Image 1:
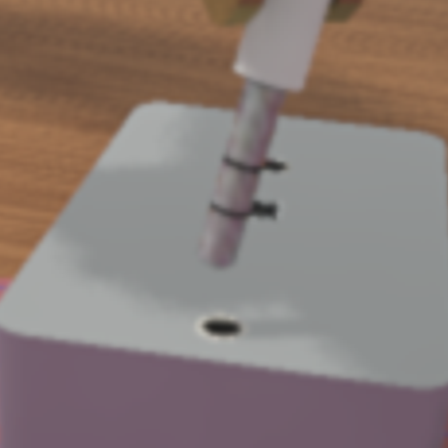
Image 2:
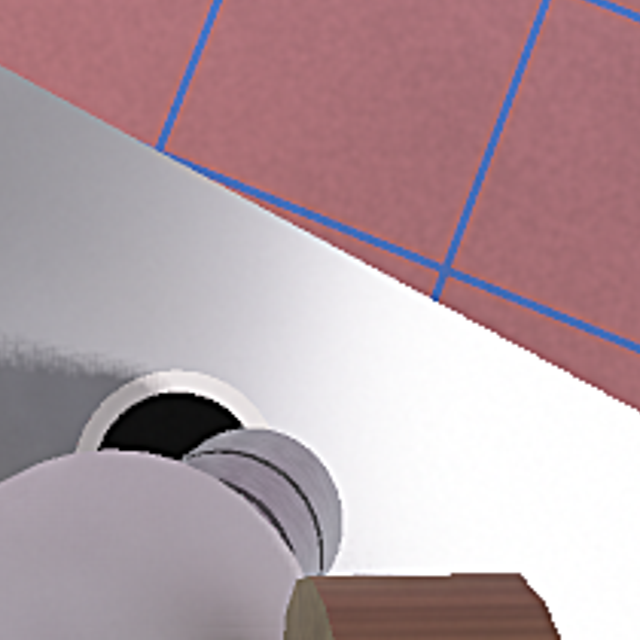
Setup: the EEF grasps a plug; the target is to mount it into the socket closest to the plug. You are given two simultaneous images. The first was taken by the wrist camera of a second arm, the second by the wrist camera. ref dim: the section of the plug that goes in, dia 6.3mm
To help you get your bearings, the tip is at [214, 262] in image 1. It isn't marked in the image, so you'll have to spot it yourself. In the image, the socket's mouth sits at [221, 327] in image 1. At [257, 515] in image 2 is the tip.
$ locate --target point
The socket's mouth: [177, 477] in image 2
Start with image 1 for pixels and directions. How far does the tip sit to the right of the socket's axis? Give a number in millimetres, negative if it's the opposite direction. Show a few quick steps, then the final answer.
Tip at [214, 262], socket at [221, 327]
Gap along the axis ≈ 12.0 mm
Pushed straight in, it lands at [209, 328]
Its miss has a component of 11.8 px to the left
Scale that way ≈ 6.03 px/mm
Offset = 11.8 / 6.03 = 2.0 mm
=> -2.0
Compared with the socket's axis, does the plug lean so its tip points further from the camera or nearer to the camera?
Nearer
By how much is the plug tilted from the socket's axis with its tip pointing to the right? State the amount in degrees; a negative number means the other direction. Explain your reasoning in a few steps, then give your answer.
Tip at [214, 262]
30 mm back along its center line: [268, 77]
If it were straight, that would be at [228, 74]
The difference has a component of 39.9 px to the right
At about 6.85 px/mm, that's 39.9 / 6.85 = 5.8 mm
Its tail end leans asin(5.8 / 30) = 11° that way, so its tip points to the left
=> -11
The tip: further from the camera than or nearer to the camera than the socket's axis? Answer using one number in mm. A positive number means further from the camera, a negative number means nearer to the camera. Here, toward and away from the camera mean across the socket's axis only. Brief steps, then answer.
Tip at [214, 262], socket at [221, 327]
Gap along the axis ≈ 12.0 mm
Pushed straight in, it lands at [209, 328]
Its miss has a component of 2.0 px nearer to the camera
Scale that way ≈ 2.83 px/mm
Offset = 2.0 / 2.83 = 0.7 mm
=> -0.7
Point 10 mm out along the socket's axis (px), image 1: [225, 273]
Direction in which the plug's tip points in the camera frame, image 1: [-0.26, 0.84, 0.48]
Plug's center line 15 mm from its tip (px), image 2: [199, 577]
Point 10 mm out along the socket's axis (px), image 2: [195, 507]
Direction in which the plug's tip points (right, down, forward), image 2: [0.18, 0.14, 0.97]
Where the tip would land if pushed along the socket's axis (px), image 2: [228, 479]
